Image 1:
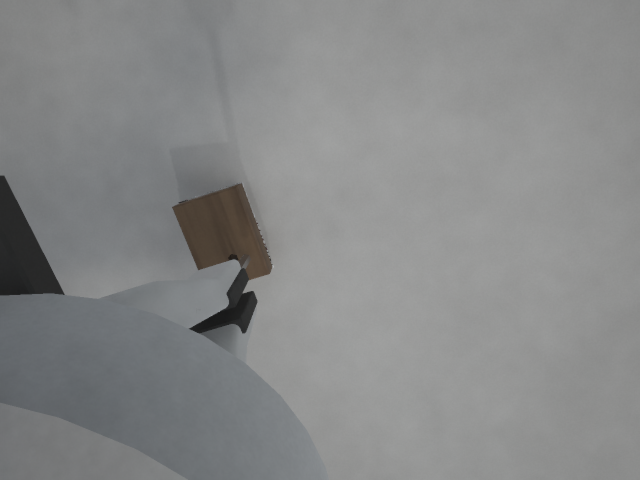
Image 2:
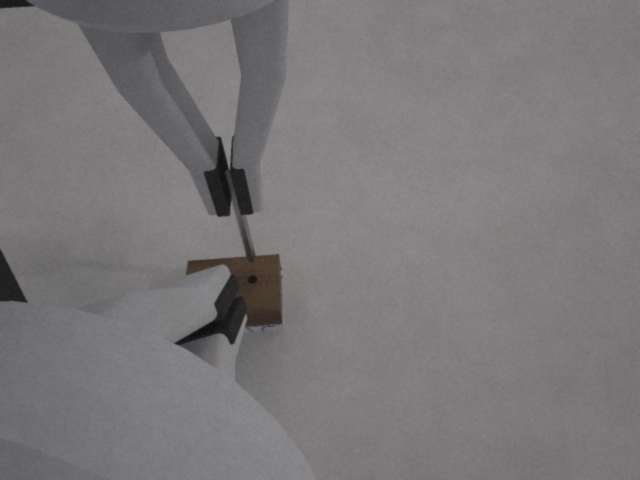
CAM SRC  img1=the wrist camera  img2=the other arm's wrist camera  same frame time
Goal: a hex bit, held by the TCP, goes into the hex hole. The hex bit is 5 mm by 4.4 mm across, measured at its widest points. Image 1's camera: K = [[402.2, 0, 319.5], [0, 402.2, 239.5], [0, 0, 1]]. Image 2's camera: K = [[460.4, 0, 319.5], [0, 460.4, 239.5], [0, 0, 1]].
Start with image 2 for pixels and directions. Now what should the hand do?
Move the hex bit 2.3 mm to the left and 8.1 mm toward the viewer. Then guide it straight in.
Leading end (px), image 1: (246, 258)
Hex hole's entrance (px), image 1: (233, 258)
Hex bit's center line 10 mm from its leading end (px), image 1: (242, 264)
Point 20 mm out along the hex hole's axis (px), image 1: (224, 270)
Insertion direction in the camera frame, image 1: [0.00, -0.25, 0.97]
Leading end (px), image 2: (251, 259)
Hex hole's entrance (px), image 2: (252, 279)
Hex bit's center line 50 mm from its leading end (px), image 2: (235, 195)
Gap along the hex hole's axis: 6.2 mm
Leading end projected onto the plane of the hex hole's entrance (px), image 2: (253, 265)
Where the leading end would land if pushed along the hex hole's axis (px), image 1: (248, 254)
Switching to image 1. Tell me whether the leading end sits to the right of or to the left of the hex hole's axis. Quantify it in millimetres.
Right, 8.1 mm
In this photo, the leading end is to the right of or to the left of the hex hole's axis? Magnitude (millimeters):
Right, 8.1 mm
